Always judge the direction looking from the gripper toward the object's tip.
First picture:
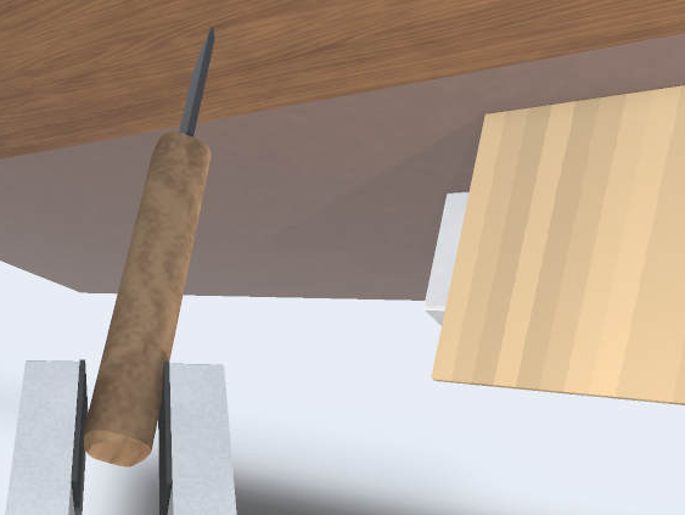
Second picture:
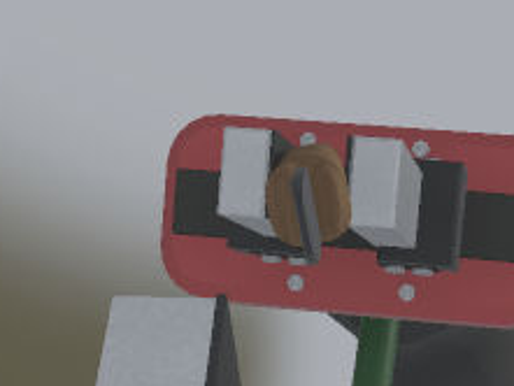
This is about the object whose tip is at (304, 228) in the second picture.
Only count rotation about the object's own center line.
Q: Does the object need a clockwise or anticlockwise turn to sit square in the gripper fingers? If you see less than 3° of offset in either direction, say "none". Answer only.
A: anticlockwise
